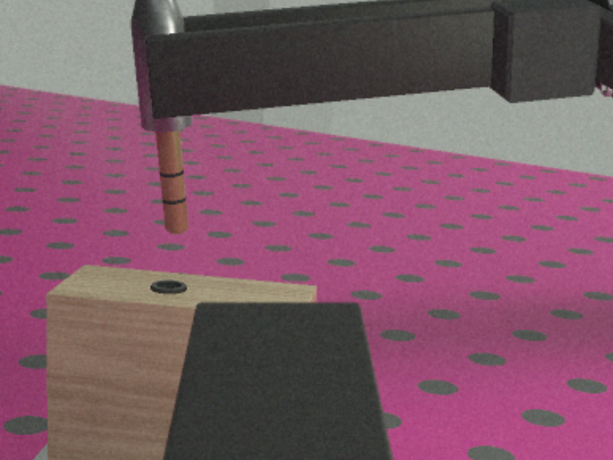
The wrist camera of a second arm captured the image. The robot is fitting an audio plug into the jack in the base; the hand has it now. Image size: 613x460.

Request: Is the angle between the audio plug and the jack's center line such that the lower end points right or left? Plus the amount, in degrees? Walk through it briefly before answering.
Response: Lower end at (177, 230)
50 mm back along its center line: (159, 47)
If it were straight, that would be at (181, 41)
The difference has a component of 21.8 px left
At about 3.96 px/mm, that's 21.8 / 3.96 = 5.5 mm
Its top leans asin(5.5 / 50) = 6° that way, so its lower end points right
Answer: Right, 6 degrees

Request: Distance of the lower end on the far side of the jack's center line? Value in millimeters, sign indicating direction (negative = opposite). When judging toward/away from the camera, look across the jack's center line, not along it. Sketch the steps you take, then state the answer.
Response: Lower end at (177, 230), jack at (168, 284)
Gap along the axis ≈ 15.4 mm
Pushed straight in, it lands at (175, 285)
Its miss has a component of 0.4 px toward the camera
Scale that way ≈ 1.03 px/mm
Offset = 0.4 / 1.03 = 0.4 mm
Answer: -0.4

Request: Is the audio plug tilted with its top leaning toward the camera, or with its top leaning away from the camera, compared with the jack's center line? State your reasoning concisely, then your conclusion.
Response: If it were straight, the audio plug would be seen about 77° from end-on
It's seen about 67° from end-on
Its top leans 77 - 67 = 10° toward the camera, so its lower end points away from the camera
Answer: Toward
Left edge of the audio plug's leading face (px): (169, 231)
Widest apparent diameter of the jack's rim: 26 px
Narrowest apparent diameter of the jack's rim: 7 px
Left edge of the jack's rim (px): (155, 284)
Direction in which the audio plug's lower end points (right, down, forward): [0.05, 0.90, 0.43]
